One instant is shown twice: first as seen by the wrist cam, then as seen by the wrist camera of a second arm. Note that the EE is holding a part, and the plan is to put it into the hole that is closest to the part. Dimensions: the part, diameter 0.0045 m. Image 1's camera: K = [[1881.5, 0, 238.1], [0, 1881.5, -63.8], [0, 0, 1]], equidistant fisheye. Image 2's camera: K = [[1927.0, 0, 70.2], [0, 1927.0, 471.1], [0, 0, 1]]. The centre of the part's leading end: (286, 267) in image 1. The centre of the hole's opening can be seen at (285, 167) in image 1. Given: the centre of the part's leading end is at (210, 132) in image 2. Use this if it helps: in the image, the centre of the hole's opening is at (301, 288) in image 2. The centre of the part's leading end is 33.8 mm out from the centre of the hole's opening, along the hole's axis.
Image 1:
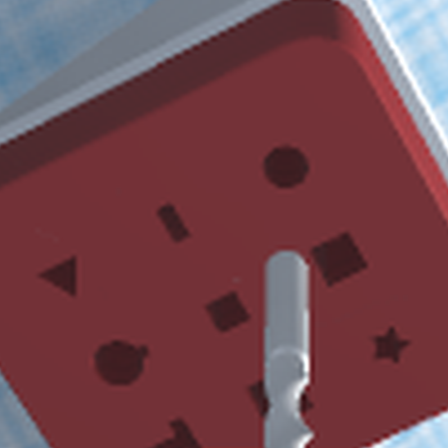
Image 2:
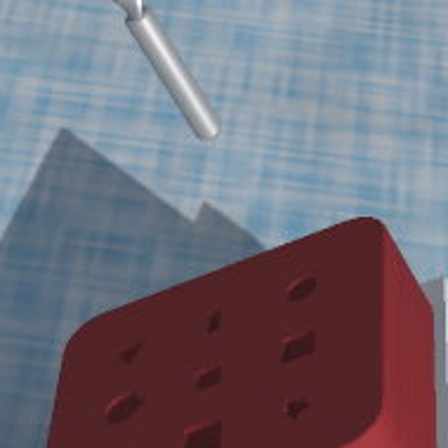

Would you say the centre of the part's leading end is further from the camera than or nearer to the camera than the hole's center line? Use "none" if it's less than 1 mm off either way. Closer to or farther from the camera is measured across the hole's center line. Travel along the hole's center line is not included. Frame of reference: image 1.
nearer

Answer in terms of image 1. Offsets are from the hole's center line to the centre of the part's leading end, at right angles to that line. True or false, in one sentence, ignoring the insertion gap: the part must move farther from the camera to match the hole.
True, it must move farther from the camera.

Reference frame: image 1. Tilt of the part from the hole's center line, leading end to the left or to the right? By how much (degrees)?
0°

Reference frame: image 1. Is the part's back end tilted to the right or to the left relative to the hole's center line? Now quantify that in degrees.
0°
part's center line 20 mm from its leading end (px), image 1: (287, 349)
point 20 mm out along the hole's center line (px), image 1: (286, 229)
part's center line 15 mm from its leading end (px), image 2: (165, 59)
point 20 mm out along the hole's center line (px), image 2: (246, 202)
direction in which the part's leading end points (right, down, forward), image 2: [0.51, 0.65, 0.56]
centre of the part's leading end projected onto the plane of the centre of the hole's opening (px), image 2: (304, 282)
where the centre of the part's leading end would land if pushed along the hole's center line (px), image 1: (284, 157)
